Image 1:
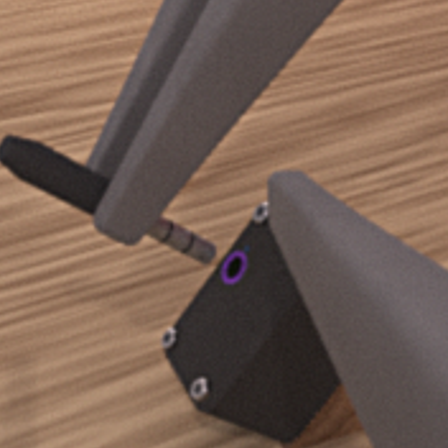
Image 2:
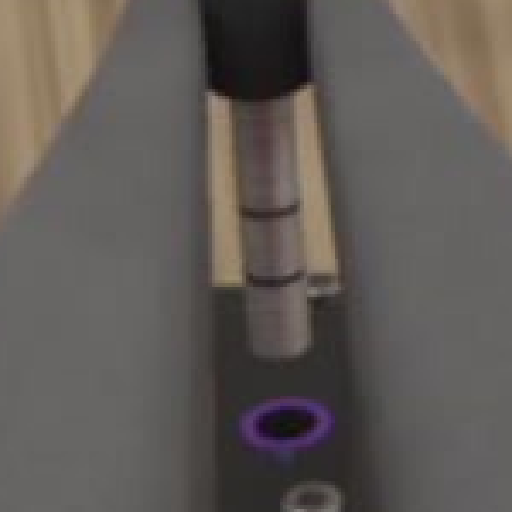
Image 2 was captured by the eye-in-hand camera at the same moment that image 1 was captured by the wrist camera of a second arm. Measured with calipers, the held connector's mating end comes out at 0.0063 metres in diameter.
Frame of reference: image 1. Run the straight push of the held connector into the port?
Yes. It's lined up and straight, so slide it straight in.
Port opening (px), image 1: [234, 267]
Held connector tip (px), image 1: [210, 255]
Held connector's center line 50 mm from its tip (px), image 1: [60, 176]
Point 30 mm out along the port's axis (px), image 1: [151, 224]
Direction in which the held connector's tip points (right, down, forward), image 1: [0.73, 0.39, 0.57]
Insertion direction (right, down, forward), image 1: [0.73, 0.38, 0.57]
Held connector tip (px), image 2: [280, 350]
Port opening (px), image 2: [285, 423]
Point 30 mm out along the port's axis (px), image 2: [264, 164]
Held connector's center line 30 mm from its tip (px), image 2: [259, 81]
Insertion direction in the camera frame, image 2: [0.04, 0.93, 0.36]
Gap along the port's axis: 8.9 mm
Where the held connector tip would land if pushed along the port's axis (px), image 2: [286, 424]
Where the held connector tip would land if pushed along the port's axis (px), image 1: [234, 267]
